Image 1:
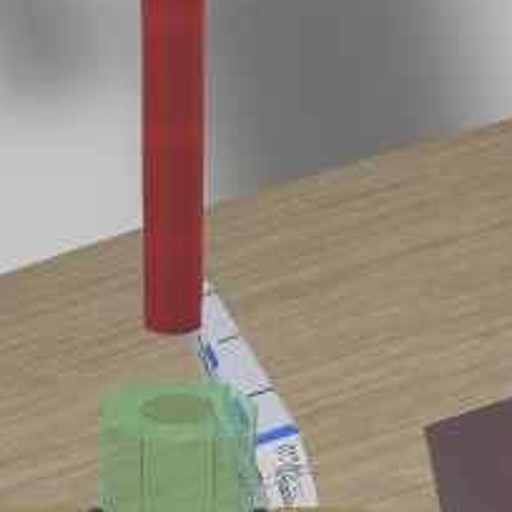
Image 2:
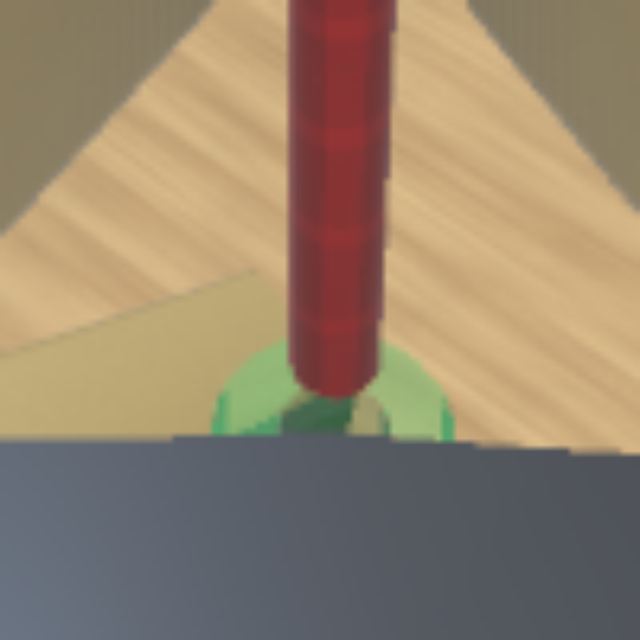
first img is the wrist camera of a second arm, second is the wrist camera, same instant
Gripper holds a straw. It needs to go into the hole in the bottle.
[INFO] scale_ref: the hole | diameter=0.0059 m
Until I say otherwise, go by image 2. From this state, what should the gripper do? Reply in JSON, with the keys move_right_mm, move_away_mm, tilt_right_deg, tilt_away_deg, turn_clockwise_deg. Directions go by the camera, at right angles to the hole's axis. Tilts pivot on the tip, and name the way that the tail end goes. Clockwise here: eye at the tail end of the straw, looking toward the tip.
{"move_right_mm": 0.0, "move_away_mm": -0.5, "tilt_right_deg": 0, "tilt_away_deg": 0, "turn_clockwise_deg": 0}
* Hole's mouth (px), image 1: (178, 408)
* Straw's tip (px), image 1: (172, 324)
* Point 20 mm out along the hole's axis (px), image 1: (178, 155)
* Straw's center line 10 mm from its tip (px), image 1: (173, 196)
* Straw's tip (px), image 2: (334, 359)
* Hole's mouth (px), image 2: (333, 433)
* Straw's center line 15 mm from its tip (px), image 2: (338, 198)
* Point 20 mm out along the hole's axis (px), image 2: (338, 227)
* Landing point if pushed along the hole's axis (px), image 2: (333, 425)
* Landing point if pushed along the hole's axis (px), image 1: (173, 407)
